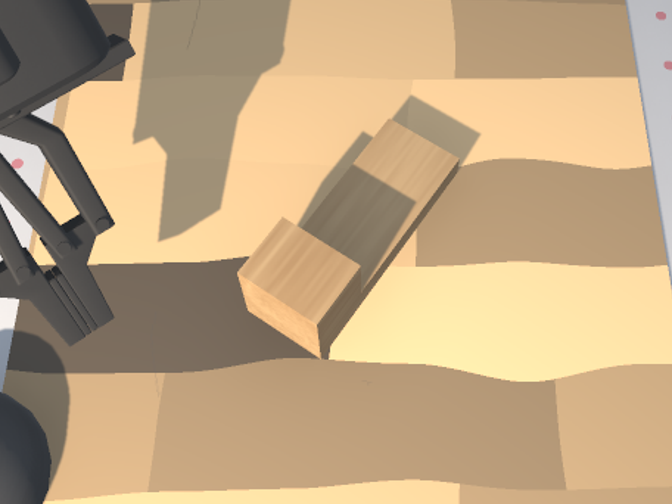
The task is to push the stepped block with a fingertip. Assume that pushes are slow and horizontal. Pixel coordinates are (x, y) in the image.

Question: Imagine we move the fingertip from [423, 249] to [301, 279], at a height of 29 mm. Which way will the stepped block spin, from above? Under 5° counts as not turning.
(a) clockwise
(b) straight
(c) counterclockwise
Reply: a
